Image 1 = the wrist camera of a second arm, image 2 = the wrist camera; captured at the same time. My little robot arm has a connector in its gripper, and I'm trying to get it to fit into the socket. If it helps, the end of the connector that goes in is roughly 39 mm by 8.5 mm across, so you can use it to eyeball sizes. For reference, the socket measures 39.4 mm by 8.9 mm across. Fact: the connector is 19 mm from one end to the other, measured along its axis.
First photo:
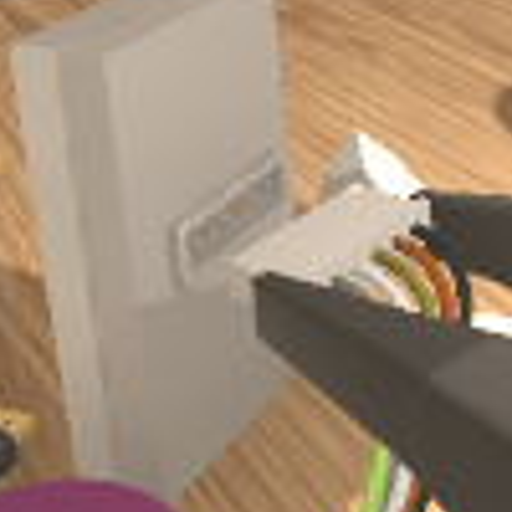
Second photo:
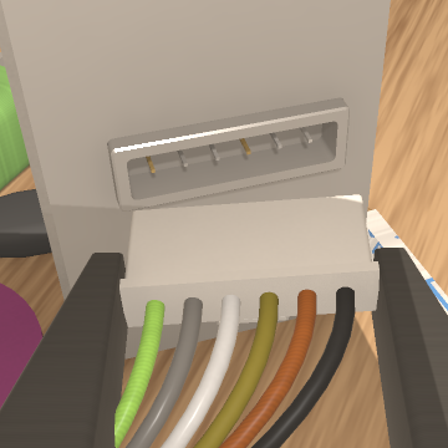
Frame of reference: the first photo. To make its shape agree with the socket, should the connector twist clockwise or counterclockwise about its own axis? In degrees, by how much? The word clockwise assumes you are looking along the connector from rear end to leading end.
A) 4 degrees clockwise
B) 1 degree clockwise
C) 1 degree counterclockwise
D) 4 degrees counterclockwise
A
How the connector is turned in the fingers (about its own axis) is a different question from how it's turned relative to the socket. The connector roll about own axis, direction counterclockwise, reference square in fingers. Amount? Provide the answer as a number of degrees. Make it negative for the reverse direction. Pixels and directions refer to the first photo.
4
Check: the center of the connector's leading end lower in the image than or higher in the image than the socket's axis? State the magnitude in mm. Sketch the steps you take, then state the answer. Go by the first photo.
Leading end at (296, 238), socket at (239, 217)
Gap along the axis ≈ 14.5 mm
Pushed straight in, it lands at (235, 230)
Its miss has a component of 13.6 px down in the image
Scale that way ≈ 4.82 px/mm
Offset = 13.6 / 4.82 = 2.8 mm
Answer: 2.8 mm lower
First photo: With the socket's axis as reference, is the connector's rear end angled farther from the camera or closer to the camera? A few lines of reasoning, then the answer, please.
If it were straight, the connector would be seen about 63° from end-on
It's seen about 49° from end-on
Its rear end leans 63 - 49 = 14° closer to the camera, so its leading end points farther from the camera
Answer: Closer
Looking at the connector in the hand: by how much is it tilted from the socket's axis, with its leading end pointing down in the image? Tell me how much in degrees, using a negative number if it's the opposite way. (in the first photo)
-8
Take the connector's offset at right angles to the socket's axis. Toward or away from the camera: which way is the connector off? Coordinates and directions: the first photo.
Toward the camera
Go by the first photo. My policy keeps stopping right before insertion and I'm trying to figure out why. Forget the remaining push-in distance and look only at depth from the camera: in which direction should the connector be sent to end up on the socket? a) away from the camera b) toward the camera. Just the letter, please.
a
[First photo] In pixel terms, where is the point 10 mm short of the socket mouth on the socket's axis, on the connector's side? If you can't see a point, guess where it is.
(280, 222)
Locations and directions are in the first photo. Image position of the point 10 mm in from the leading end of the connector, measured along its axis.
(332, 250)
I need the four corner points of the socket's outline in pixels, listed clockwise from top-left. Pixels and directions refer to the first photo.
(186, 235), (281, 163), (285, 200), (192, 277)
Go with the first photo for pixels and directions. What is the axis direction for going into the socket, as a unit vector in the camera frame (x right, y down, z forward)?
[-0.89, -0.05, 0.46]
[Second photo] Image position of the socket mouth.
(235, 160)
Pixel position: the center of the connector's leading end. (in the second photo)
(248, 220)
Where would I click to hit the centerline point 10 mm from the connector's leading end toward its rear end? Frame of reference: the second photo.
(249, 260)
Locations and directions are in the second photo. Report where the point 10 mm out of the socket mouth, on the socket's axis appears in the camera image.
(252, 193)
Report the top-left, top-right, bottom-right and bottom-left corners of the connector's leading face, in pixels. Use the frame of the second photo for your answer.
(131, 209), (361, 193), (361, 231), (140, 246)
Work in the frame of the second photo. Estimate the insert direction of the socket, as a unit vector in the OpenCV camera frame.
[-0.31, -0.70, 0.64]
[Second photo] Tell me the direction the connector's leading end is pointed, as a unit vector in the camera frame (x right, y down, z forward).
[-0.03, -0.75, 0.66]
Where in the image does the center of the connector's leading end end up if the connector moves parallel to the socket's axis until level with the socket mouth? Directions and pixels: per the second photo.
(225, 172)
